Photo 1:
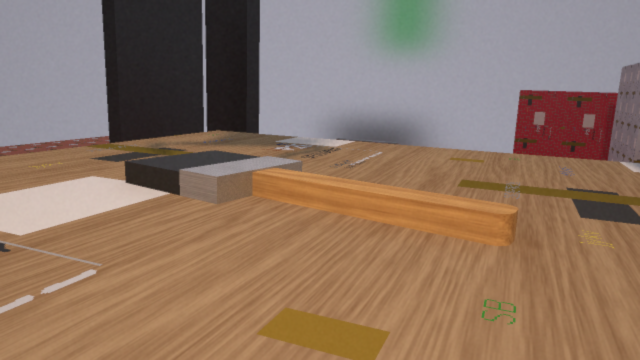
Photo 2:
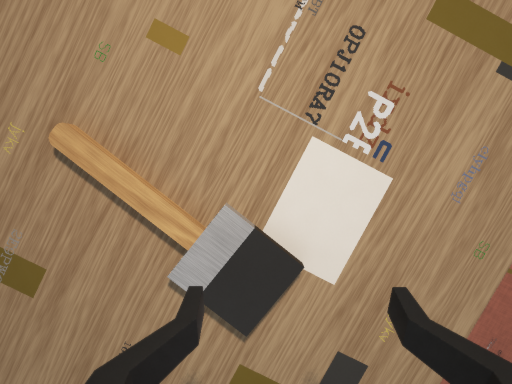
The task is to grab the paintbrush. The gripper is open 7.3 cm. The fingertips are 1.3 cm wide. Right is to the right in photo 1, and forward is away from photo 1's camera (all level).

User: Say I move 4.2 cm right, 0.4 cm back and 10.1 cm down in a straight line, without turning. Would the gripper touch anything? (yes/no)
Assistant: no
